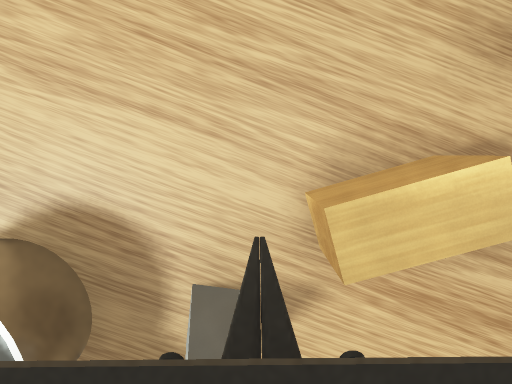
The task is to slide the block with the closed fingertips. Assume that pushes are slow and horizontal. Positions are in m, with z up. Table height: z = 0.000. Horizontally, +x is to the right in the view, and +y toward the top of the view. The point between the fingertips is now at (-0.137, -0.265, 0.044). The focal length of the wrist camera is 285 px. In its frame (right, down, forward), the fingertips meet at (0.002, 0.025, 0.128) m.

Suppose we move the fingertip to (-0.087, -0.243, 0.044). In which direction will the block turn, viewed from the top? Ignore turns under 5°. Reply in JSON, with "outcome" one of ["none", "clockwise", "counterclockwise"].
{"outcome": "clockwise"}
